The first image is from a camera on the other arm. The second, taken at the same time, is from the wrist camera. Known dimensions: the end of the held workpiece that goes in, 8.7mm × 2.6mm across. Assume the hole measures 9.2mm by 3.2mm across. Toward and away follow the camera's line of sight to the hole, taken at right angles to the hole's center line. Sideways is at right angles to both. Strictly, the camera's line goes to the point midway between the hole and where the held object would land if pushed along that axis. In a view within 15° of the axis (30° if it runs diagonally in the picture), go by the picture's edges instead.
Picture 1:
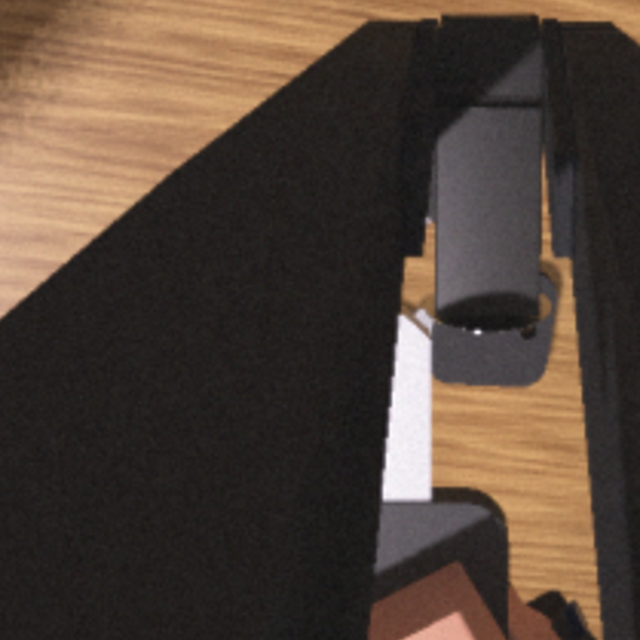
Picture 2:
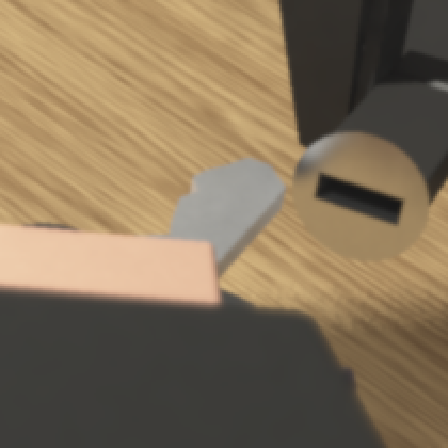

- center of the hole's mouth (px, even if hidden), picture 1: [487, 305]
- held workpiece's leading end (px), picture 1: [392, 310]
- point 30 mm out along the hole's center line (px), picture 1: [486, 544]
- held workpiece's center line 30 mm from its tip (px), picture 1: [393, 548]
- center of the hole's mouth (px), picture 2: [358, 198]
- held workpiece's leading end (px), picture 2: [257, 172]
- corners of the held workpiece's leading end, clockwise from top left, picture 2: [248, 157], [270, 165], [266, 186], [244, 178]
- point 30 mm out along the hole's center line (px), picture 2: [235, 354]
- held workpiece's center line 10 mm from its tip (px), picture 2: [216, 214]
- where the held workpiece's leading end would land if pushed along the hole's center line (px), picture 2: [260, 168]
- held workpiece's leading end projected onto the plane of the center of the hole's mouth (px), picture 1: [392, 303]

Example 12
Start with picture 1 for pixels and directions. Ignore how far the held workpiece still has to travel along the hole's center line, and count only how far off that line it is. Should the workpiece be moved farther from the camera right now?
No

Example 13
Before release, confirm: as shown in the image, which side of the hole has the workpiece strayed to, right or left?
Left

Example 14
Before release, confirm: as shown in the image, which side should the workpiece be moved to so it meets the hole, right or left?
Right

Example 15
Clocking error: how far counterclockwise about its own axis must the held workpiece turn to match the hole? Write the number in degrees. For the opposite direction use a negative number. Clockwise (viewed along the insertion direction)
2
